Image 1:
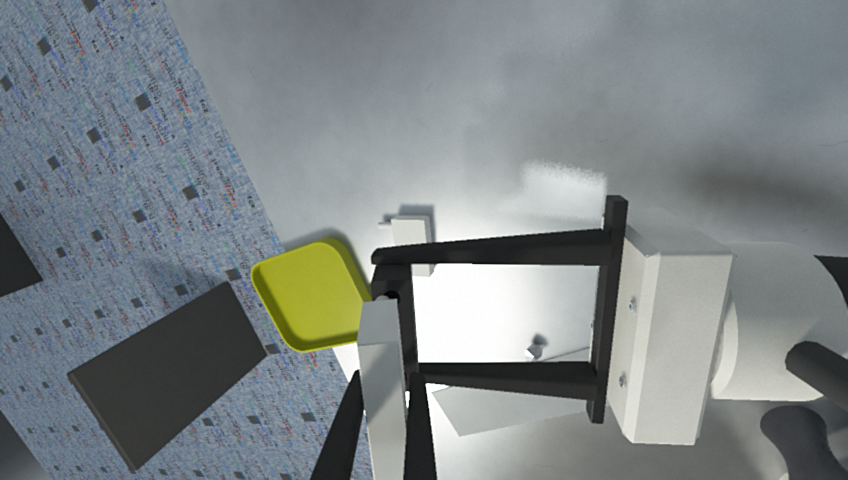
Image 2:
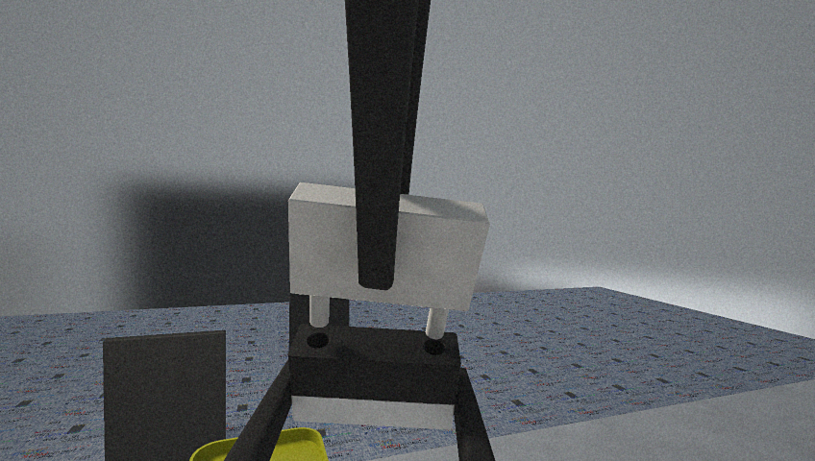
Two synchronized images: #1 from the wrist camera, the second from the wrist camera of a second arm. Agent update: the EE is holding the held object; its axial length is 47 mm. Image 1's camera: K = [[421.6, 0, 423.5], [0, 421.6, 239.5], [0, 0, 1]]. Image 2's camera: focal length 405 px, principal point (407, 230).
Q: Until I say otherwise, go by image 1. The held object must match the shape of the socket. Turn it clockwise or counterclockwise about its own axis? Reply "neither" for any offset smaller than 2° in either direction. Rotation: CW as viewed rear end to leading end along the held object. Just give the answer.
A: neither
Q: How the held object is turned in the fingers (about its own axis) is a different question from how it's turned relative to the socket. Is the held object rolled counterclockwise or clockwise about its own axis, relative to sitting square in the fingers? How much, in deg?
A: 8° counterclockwise
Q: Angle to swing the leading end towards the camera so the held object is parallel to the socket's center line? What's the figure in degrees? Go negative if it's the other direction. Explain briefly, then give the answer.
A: If it were straight, the held object would be seen about 33° from end-on
It's seen about 29° from end-on
Its rear end leans 33 - 29 = 4° closer to the camera, so its leading end points farther from the camera
So: +4
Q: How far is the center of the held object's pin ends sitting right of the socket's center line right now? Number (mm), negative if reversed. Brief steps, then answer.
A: Leading end at (387, 344), socket at (395, 339)
Gap along the axis ≈ 3.7 mm
Pushed straight in, it lands at (387, 339)
Its miss has a component of 7.4 px left
Scale that way ≈ 2.37 px/mm
Offset = 7.4 / 2.37 = 3.1 mm
So: -3.1
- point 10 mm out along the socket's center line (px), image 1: (394, 352)
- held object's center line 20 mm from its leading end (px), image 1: (386, 372)
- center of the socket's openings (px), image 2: (376, 343)
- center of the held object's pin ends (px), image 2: (377, 328)
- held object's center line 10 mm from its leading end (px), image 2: (379, 304)
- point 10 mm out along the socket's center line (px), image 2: (377, 318)
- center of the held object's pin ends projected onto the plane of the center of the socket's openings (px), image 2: (376, 337)
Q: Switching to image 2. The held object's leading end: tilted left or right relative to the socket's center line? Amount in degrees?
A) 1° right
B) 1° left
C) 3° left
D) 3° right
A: C
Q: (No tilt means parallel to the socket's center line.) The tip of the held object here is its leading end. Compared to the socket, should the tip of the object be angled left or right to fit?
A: Right.
